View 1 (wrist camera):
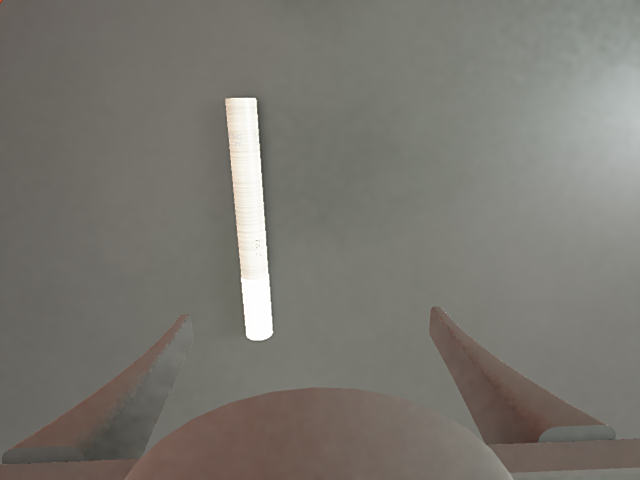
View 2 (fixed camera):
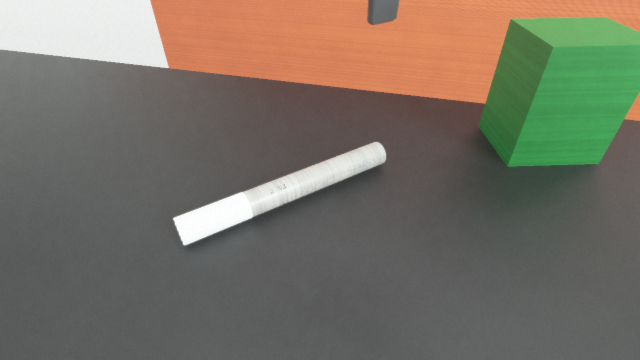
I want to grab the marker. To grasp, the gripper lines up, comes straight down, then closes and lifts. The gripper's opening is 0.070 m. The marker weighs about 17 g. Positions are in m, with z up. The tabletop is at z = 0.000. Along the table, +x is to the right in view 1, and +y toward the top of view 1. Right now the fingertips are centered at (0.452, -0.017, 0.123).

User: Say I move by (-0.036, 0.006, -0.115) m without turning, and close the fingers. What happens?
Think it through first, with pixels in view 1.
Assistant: Open fingertips: (184, 215) and (307, 212)
Their height above the table: 0.008 m
Way in: clear.
The fingers overlap it by 0.008 m from their tips.
Width at the pads: 0.015 m
Once gripped, the pads press on it about 5° from head-on.
Weight: about 17 g
Center of mass: (251, 227), 0.008 m horizontally from the middle of where it's gripped
The pads can hold that.
Answer: It's held firmly, and lifts cleanly.

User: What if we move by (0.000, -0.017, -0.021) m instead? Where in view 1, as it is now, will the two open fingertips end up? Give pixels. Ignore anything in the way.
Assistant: (214, 339) and (408, 332)

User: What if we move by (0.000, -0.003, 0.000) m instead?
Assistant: (193, 335) and (429, 328)
